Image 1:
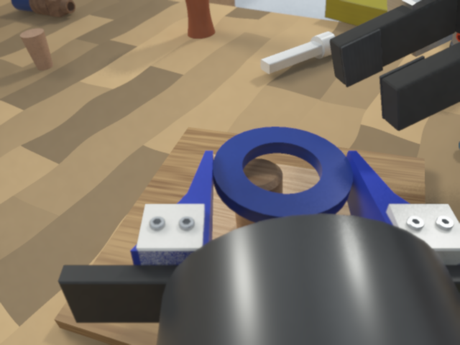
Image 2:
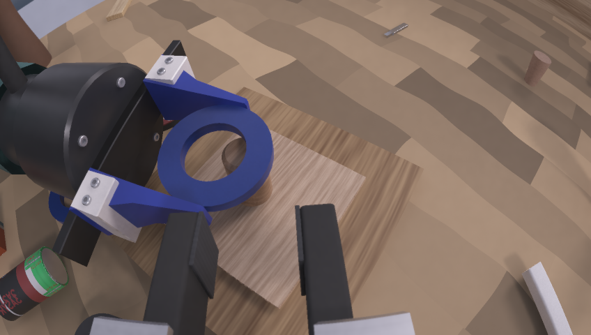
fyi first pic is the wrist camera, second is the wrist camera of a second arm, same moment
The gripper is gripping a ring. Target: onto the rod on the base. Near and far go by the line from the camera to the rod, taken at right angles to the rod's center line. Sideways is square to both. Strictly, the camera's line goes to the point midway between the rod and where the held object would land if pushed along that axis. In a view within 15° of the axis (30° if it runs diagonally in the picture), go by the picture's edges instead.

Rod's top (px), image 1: [256, 171]
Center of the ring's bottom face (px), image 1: [280, 177]
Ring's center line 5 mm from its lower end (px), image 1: [281, 167]
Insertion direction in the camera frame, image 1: [0.09, 0.76, 0.64]
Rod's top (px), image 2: [242, 151]
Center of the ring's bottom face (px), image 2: [216, 157]
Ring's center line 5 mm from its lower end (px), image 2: [212, 151]
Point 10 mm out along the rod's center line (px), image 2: [239, 136]
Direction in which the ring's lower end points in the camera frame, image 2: [0.07, 0.51, 0.86]
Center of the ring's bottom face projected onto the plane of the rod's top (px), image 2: [218, 162]
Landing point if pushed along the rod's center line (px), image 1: [280, 185]
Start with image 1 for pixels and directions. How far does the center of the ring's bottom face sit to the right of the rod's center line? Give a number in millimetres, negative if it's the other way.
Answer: 9.0
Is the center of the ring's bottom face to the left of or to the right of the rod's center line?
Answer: Right
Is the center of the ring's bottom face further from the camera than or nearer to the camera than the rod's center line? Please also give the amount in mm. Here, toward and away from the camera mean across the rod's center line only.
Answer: 8.2 mm nearer
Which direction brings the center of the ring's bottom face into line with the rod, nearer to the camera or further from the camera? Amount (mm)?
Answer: 8.2 mm further
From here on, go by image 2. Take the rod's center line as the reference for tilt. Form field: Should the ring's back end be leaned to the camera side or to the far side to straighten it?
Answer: The back end should be leaned 4° to the far side.
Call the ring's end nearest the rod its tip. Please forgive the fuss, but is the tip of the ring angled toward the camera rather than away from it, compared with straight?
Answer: No
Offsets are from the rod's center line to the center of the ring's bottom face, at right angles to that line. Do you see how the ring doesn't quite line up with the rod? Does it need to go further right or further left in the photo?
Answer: It needs to go further right.
